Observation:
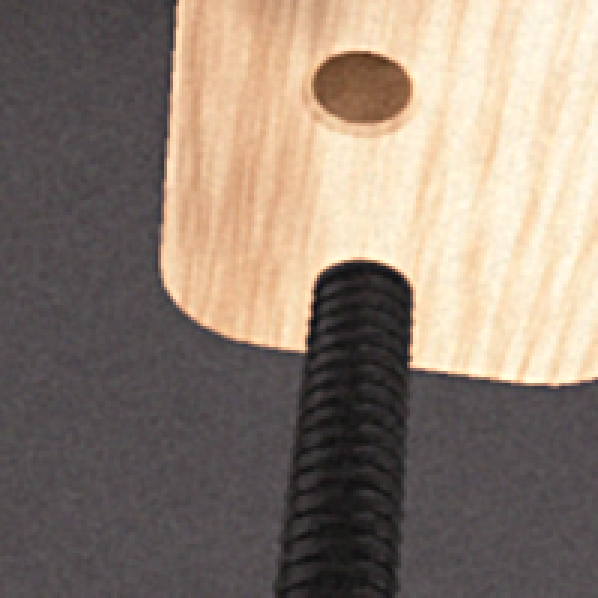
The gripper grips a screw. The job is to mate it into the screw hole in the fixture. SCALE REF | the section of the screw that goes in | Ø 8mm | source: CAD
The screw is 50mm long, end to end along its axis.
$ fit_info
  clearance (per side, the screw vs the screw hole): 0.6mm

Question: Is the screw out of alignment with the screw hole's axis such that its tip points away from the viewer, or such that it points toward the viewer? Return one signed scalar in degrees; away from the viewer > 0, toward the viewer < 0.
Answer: 0
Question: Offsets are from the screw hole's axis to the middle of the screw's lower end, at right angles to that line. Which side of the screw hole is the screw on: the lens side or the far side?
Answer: the lens side
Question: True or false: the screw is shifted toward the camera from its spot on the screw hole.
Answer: True
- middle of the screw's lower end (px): (363, 289)
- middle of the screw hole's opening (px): (361, 94)
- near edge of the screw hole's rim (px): (364, 57)
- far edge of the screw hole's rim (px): (357, 130)
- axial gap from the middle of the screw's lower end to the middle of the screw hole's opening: 21.4 mm
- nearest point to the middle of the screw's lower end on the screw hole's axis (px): (338, 293)
